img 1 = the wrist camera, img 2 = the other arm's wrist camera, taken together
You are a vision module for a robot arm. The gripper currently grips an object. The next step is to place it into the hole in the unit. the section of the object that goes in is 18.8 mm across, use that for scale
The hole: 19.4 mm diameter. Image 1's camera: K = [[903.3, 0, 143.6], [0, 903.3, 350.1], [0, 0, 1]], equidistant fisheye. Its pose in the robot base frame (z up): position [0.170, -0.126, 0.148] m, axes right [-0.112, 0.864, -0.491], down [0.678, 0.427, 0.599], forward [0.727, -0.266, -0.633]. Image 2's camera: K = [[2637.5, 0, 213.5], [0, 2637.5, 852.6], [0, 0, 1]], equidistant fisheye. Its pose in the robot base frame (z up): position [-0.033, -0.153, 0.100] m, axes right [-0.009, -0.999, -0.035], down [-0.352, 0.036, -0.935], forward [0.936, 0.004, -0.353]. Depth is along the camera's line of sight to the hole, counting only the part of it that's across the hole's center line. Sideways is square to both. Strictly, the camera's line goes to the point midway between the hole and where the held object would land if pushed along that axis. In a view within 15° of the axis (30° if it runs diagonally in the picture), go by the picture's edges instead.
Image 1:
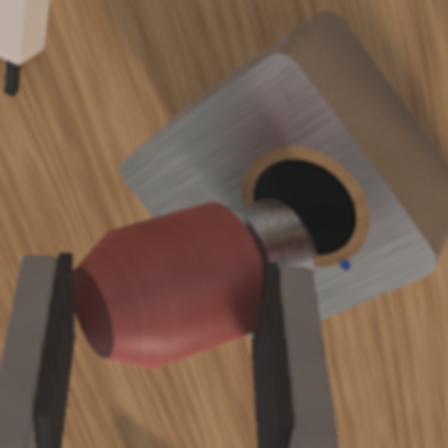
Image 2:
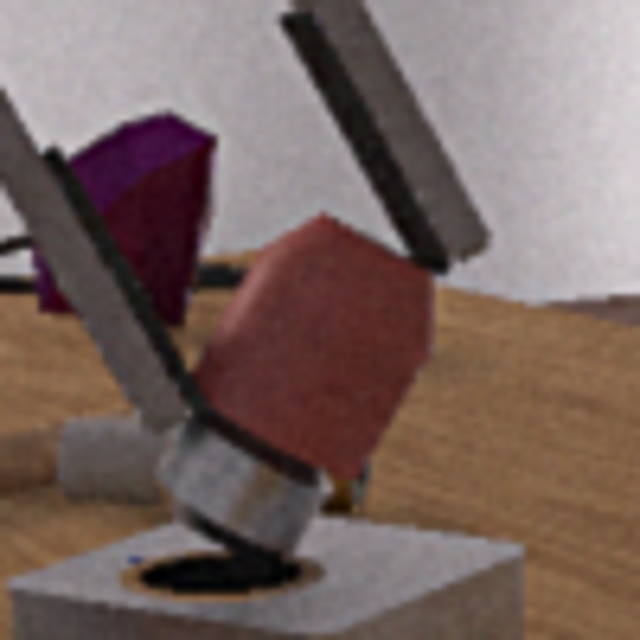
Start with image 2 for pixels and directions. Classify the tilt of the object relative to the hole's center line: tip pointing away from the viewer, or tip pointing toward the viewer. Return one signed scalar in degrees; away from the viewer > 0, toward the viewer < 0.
-2
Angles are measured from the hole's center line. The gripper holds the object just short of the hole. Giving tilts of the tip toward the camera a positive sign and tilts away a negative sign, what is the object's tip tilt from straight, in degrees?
+2°
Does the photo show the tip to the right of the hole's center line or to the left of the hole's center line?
left
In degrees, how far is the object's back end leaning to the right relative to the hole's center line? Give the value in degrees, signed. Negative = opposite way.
31
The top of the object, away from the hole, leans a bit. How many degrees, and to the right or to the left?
31° to the right
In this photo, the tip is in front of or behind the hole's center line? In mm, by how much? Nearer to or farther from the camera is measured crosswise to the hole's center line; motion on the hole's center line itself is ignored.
6.0 mm behind
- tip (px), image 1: (293, 247)
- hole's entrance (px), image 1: (304, 208)
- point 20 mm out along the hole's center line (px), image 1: (257, 270)
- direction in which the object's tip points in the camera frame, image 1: [0.87, -0.31, 0.38]
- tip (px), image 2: (213, 532)
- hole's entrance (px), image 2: (221, 574)
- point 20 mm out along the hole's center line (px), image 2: (215, 404)
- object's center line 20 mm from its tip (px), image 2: (298, 385)
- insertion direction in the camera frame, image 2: [0.04, 0.94, 0.35]
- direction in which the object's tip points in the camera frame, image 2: [-0.49, 0.83, 0.27]
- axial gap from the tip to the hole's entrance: 3.6 mm
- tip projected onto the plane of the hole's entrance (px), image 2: (214, 562)
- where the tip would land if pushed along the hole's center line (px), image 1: (300, 236)
